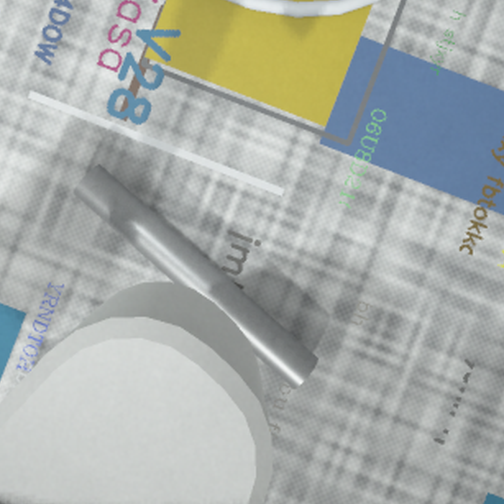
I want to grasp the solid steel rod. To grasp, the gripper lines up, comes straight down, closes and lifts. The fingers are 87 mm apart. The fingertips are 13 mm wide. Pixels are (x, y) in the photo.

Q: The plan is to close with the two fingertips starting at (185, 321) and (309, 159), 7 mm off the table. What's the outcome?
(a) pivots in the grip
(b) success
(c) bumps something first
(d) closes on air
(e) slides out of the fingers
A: b
